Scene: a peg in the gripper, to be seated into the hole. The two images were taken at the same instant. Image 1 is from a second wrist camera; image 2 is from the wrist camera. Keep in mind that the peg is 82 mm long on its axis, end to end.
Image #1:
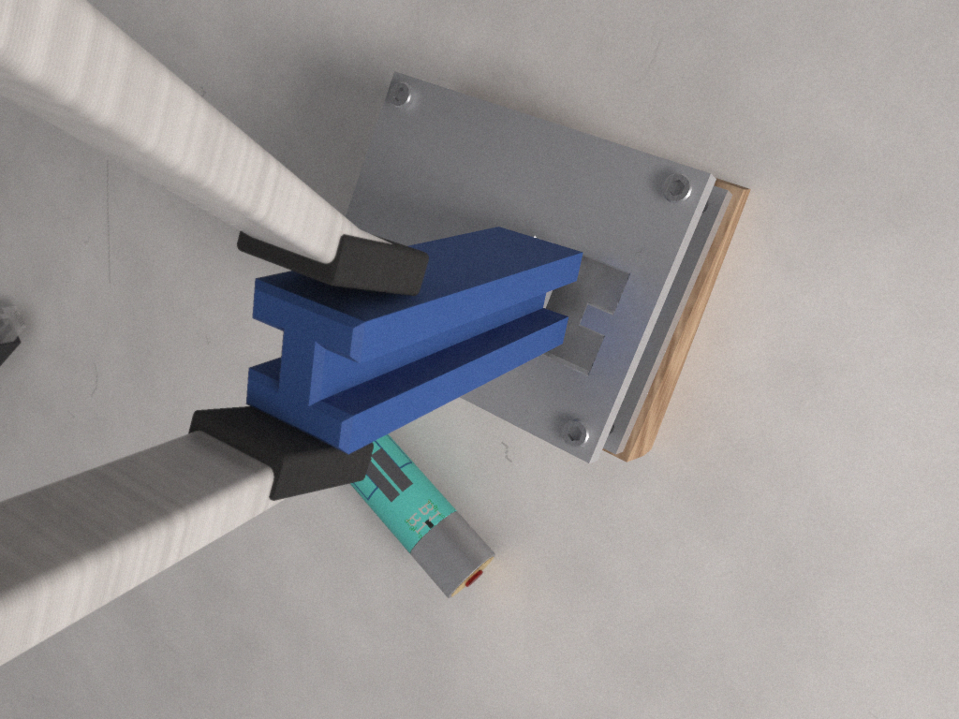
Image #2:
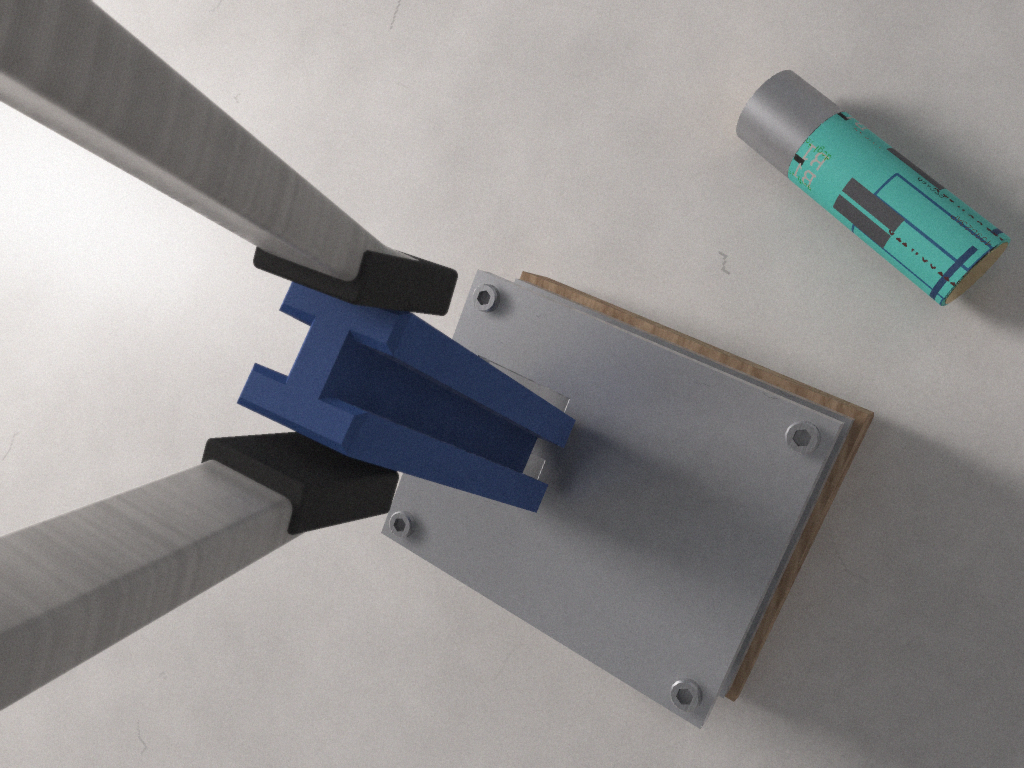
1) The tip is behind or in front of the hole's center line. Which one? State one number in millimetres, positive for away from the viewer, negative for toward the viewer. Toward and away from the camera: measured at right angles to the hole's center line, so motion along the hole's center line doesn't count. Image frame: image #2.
-4.8

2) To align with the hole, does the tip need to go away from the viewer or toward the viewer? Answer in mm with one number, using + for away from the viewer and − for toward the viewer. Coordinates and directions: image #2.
+4.8

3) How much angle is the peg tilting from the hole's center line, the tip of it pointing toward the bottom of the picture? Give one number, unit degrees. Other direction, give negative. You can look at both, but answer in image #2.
+13

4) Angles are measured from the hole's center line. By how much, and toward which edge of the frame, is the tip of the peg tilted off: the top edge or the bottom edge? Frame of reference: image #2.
13° toward the bottom edge

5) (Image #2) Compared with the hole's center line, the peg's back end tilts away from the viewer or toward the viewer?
Toward

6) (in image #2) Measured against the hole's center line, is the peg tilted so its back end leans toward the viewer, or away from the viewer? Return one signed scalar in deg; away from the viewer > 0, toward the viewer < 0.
-7

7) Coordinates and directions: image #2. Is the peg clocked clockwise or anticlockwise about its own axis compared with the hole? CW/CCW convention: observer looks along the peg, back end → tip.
Anticlockwise

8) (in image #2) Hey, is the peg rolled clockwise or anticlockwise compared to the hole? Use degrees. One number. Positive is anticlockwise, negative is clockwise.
+4
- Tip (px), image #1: (532, 284)
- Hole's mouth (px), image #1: (561, 304)
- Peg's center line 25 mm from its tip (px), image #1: (480, 302)
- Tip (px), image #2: (515, 449)
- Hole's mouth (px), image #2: (503, 426)
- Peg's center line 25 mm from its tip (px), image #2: (472, 429)
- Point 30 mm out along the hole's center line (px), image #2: (437, 433)
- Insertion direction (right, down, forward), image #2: [0.45, 0.00, 0.89]
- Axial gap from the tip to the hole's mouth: 4.5 mm
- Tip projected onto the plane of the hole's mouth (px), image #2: (524, 447)
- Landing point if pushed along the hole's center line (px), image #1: (540, 285)
